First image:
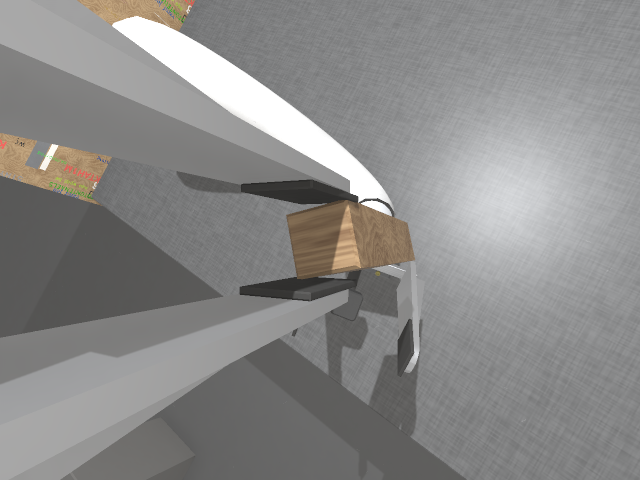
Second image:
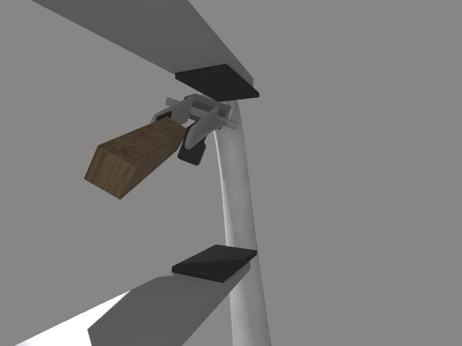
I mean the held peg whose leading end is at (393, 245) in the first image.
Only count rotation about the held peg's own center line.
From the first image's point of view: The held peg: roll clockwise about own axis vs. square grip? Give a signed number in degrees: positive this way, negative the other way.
-13

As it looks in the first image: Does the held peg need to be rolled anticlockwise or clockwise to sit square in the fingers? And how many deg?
13° clockwise
